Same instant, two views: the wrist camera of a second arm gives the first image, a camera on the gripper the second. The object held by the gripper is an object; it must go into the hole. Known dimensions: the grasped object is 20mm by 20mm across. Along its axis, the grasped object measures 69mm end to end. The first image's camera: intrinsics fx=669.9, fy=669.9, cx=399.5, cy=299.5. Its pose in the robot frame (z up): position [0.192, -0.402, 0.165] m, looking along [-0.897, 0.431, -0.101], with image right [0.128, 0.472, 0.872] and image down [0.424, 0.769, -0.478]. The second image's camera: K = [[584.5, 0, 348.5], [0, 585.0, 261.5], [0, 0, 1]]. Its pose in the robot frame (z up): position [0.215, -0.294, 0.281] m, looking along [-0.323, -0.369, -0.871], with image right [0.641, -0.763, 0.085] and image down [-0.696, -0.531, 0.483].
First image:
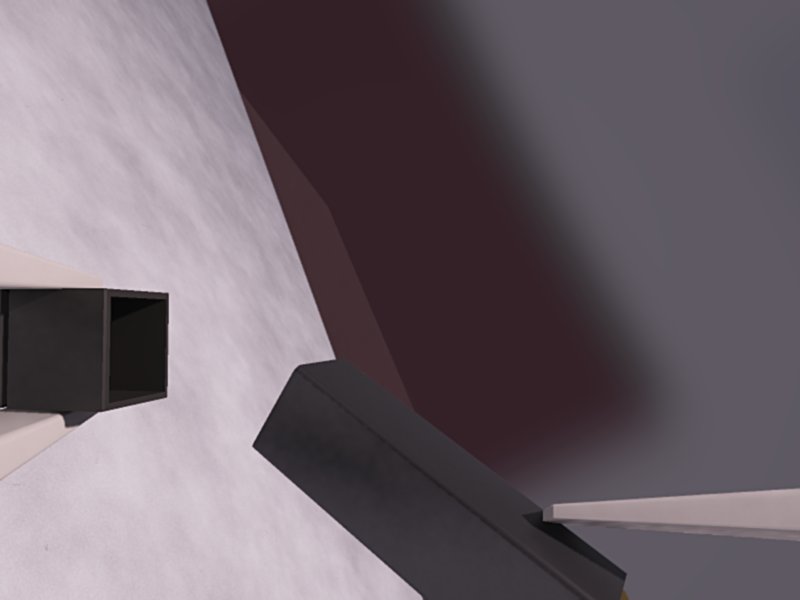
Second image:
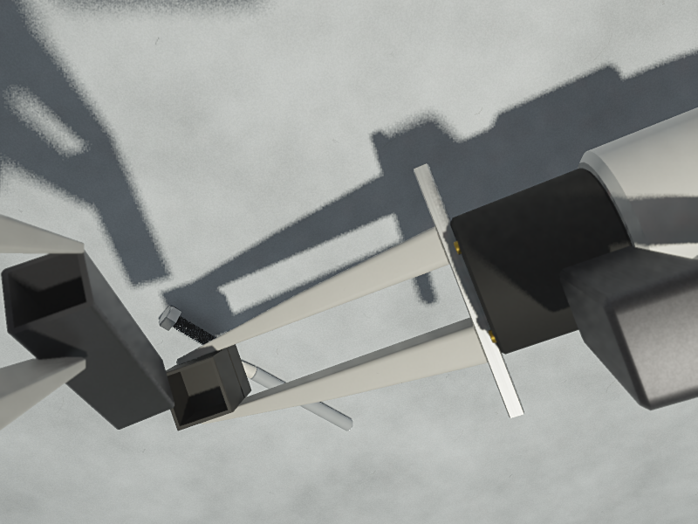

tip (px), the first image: (300, 400)
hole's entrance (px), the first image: (139, 347)
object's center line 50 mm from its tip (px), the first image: (499, 563)
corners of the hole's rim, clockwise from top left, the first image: (110, 296), (166, 299), (165, 391), (108, 403)
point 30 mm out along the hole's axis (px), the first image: (277, 349)
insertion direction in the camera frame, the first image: [-0.98, 0.00, 0.18]
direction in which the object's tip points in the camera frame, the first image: [-0.77, -0.54, 0.35]
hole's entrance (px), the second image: (195, 393)
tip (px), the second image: (139, 392)
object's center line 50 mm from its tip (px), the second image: (78, 323)
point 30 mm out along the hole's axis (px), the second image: (169, 414)
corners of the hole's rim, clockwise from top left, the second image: (162, 377), (210, 360), (228, 410), (179, 426)
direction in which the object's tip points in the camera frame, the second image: [0.03, 0.56, 0.83]
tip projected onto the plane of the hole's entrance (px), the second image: (172, 372)
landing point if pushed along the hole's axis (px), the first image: (153, 396)

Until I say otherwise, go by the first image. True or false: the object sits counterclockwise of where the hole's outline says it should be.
True.

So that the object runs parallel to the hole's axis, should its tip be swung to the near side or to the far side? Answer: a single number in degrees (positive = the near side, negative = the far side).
9

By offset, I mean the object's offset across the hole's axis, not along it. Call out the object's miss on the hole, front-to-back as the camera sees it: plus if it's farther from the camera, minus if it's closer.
+7 mm

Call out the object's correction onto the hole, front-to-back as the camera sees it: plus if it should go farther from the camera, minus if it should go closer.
-7 mm

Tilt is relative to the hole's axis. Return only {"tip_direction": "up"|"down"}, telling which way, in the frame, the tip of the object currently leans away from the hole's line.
{"tip_direction": "up"}

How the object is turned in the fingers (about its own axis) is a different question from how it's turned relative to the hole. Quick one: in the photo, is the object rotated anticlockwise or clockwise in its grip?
It's rotated anticlockwise in its grip.

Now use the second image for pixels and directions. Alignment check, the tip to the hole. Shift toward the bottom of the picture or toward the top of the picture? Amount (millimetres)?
down, 8 mm

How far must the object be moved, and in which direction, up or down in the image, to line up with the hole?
8 mm down

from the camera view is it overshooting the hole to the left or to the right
to the left

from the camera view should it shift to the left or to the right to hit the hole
to the right
